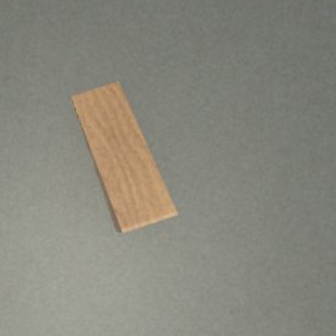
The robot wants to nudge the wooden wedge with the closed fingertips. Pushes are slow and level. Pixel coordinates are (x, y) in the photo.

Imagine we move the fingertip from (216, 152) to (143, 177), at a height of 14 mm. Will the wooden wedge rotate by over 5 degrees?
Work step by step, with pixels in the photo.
In the photo, it goes mostly left.
The center of mass is at (125, 172).
The push's line passes below the center of mass.
Pushing left, below the center of mass, turns it clockwise.
Answer: Yes.
